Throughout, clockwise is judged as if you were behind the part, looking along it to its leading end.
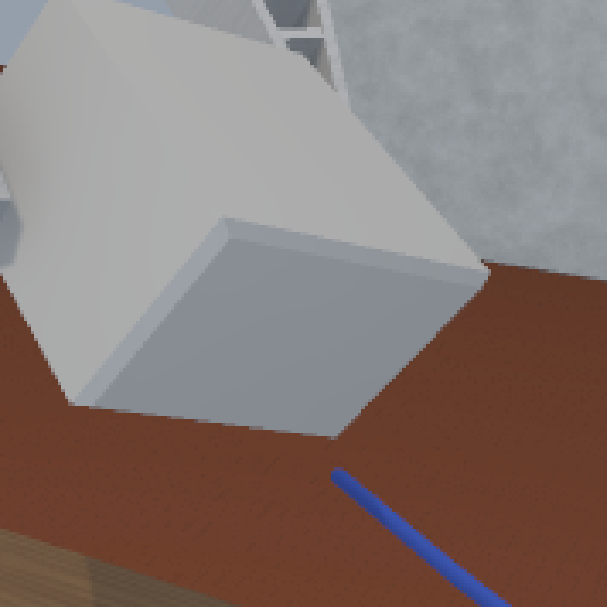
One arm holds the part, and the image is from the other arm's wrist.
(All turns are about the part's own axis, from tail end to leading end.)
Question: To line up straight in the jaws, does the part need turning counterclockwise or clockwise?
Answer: clockwise
